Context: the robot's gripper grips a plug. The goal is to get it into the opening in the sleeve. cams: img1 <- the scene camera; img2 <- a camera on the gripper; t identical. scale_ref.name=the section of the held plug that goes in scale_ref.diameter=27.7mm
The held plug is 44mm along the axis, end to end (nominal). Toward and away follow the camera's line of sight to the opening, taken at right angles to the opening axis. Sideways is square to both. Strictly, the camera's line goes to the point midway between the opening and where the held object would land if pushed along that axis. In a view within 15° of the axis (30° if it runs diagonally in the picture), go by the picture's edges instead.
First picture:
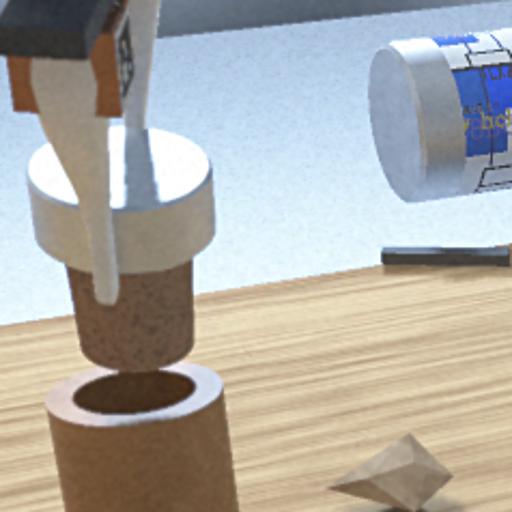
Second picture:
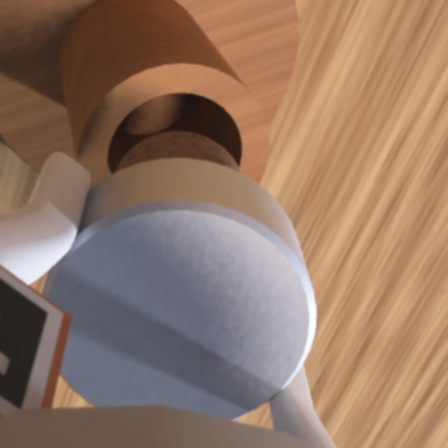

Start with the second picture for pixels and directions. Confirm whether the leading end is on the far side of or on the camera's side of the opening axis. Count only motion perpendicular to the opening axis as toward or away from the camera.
far side

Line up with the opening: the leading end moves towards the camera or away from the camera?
towards

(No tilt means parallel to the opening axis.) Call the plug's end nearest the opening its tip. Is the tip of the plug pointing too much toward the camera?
No

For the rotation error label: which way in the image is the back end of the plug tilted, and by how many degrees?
Left, 9°

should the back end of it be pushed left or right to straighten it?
right
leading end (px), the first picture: (137, 342)
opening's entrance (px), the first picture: (134, 391)
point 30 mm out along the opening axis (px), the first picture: (115, 266)
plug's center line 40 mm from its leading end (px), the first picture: (121, 182)
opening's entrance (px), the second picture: (175, 157)
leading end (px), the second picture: (177, 193)
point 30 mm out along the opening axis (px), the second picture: (209, 234)
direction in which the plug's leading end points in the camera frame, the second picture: [0.00, -0.43, 0.90]
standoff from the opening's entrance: 12.2 mm
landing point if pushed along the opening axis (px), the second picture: (166, 165)
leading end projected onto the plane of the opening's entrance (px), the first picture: (145, 392)

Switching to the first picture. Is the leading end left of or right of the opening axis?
right

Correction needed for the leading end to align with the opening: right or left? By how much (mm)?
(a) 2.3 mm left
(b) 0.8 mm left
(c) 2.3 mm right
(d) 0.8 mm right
a
